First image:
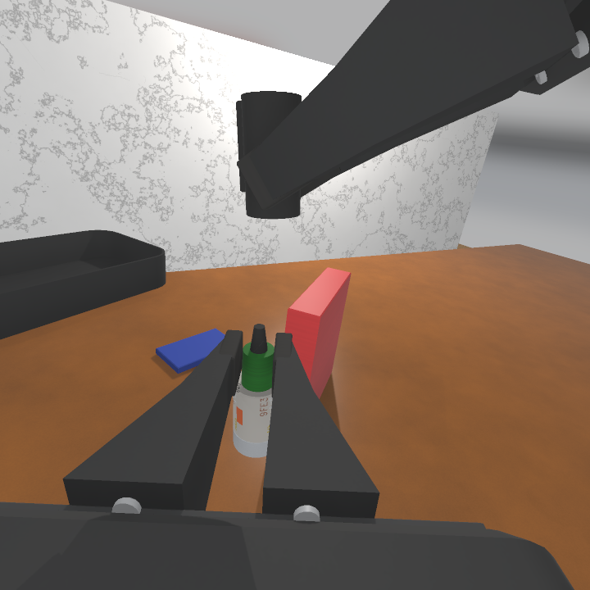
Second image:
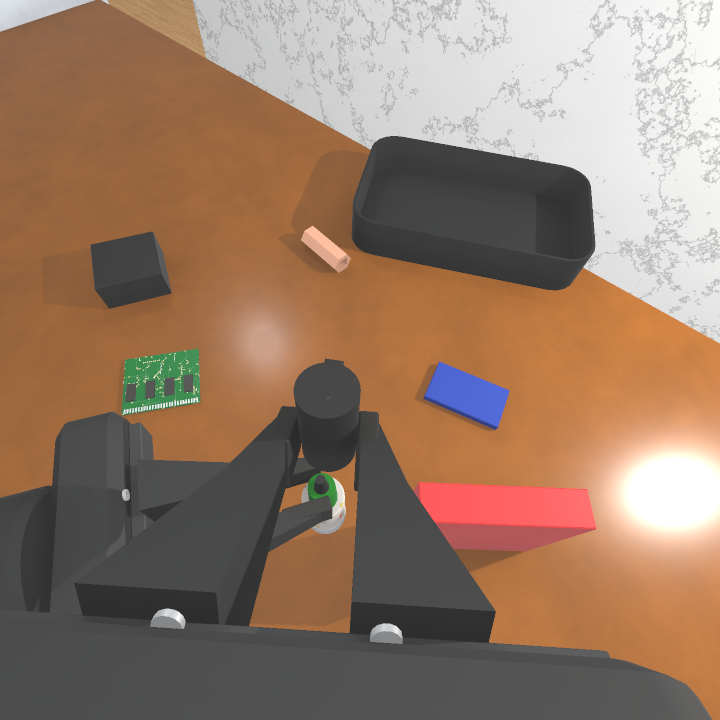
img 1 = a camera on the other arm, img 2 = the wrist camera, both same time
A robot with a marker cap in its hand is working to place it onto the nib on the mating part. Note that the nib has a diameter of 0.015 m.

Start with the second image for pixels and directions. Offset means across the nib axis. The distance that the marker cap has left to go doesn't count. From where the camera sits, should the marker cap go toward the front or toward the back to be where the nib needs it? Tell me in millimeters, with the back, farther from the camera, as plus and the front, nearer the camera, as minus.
+3.2 mm
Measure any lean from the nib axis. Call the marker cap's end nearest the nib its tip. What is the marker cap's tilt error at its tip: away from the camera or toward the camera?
The tip is off by 3° toward the camera.
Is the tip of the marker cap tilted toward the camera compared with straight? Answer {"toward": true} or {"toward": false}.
{"toward": true}
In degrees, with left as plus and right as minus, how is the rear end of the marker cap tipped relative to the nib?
-2°
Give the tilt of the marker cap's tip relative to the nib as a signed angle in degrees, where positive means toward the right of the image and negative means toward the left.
-2°
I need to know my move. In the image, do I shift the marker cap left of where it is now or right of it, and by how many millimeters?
Left of it, 5.5 mm
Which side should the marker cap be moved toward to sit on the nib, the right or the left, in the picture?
left
